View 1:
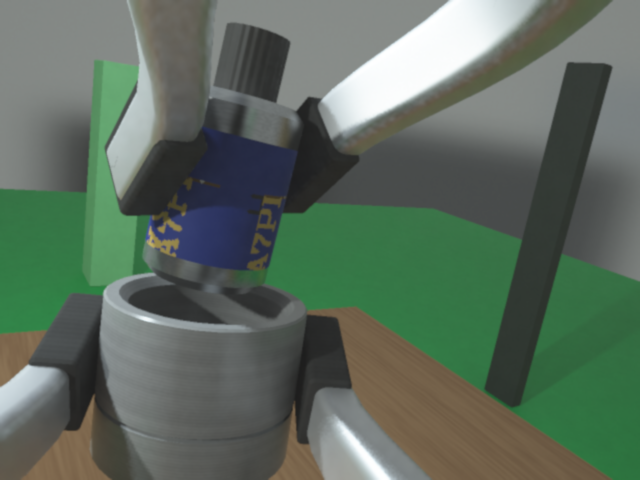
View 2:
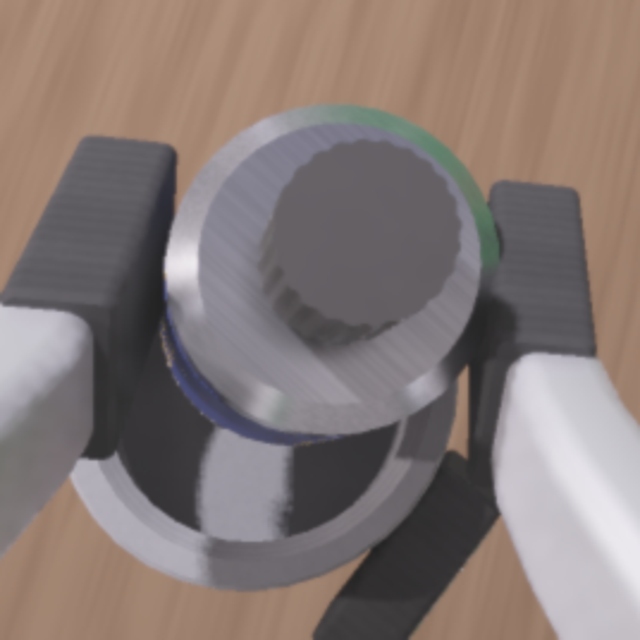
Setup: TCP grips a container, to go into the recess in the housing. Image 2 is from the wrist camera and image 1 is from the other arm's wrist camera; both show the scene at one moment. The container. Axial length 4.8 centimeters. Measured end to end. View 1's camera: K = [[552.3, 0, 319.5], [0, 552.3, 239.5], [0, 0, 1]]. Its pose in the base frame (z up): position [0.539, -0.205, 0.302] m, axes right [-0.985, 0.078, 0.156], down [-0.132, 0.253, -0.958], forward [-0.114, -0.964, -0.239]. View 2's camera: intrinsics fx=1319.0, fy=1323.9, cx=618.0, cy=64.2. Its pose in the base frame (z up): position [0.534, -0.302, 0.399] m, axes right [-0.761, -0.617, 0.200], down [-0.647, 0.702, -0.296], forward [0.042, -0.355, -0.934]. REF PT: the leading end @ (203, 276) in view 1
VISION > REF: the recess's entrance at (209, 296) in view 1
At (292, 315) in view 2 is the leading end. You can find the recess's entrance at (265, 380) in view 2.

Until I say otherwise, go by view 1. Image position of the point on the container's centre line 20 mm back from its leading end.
(225, 179)
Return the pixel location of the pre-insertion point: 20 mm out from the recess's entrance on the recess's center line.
(222, 191)
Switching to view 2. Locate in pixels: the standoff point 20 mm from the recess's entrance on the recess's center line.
(268, 345)
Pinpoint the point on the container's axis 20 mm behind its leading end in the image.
(317, 288)
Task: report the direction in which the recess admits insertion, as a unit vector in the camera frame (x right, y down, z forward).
[-0.25, 0.36, 0.90]
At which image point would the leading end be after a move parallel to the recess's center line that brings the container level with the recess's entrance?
(292, 319)
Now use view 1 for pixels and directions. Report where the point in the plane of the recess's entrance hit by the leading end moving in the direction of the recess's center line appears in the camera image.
(202, 287)
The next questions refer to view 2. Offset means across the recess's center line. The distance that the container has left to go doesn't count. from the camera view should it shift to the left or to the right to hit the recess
to the left
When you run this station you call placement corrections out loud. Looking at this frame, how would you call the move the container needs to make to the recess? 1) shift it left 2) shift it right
1
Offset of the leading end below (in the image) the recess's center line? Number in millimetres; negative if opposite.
-6
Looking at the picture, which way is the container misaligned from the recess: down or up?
Up
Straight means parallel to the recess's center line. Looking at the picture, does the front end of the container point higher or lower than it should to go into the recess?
higher
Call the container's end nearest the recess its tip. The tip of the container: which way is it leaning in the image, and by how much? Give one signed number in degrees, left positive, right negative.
4°
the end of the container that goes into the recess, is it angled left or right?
left
